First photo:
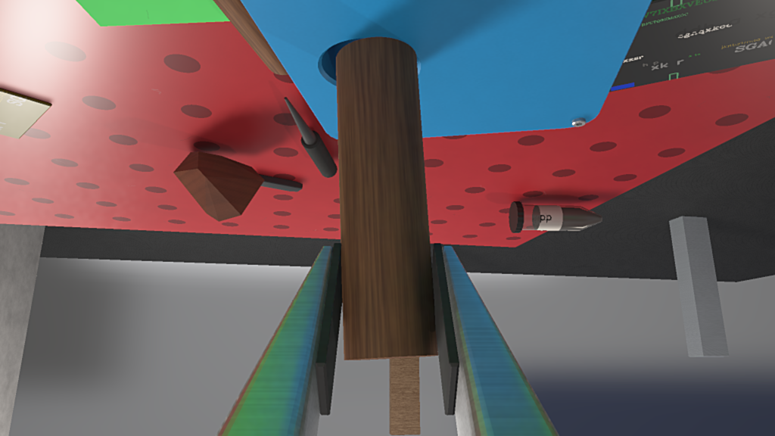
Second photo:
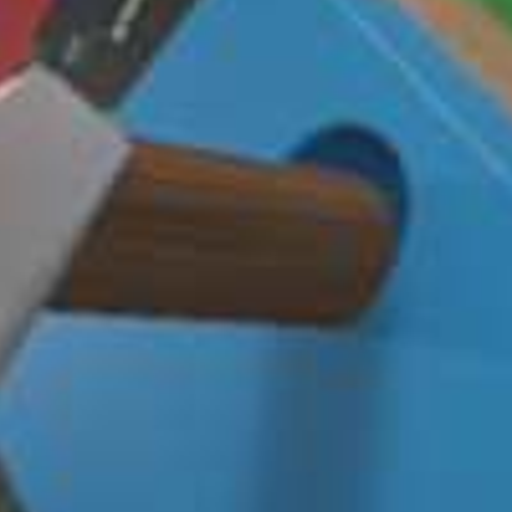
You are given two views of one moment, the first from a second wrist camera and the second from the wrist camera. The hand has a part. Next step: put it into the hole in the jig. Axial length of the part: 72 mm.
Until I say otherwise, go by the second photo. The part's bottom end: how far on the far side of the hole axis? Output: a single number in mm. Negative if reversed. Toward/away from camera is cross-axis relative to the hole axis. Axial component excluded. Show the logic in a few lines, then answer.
The second photo: tip at (334, 251), hole at (332, 216)
The first photo: tip at (376, 60), hole at (369, 68)
Let g be the gap along the axis, d the offset away from the second photo's camera, and s the offset downward in the second photo
s ≈ 4.4 mm
In the second photo it looks -1.4 mm out along the axis: 0.64 g + 0.77 d - 0.01 s = -1.4
In the first photo it looks 1.7 mm across the axis (right is positive): 0.67 d + 0.74 s = 1.7
Solving: g = 0.7 mm, d = -2.3 mm
Final answer: -2.3
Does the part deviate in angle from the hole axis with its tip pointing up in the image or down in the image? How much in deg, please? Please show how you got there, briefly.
Tip at (334, 251)
30 mm back along its center line: (167, 229)
If it were straight, that would be at (175, 221)
The difference has a component of 9.7 px down in the image
At about 8.8 px/mm, that's 9.7 / 8.8 = 1.1 mm
Its back end leans asin(1.1 / 30) = 2° that way, so its tip points up in the image
Final answer: 2° up
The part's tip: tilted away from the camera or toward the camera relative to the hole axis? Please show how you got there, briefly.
Tip at (334, 251)
30 mm back along its center line: (167, 229)
If it were straight, that would be at (175, 221)
The difference has a component of 6.0 px away from the camera
At about 6.01 px/mm, that's 6.0 / 6.01 = 1.0 mm
Its back end leans asin(1.0 / 30) = 2° that way, so its tip points toward the camera
Final answer: Toward
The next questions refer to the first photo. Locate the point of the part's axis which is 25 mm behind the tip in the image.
(381, 153)
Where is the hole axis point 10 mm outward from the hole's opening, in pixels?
(369, 103)
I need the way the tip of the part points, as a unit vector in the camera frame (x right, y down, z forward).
[-0.05, -0.96, 0.27]
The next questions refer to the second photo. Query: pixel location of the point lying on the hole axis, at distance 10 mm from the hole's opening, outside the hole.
(284, 206)
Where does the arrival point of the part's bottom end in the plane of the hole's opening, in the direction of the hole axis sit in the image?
(337, 251)
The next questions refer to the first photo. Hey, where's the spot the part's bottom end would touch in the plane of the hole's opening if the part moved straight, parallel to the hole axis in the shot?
(376, 58)
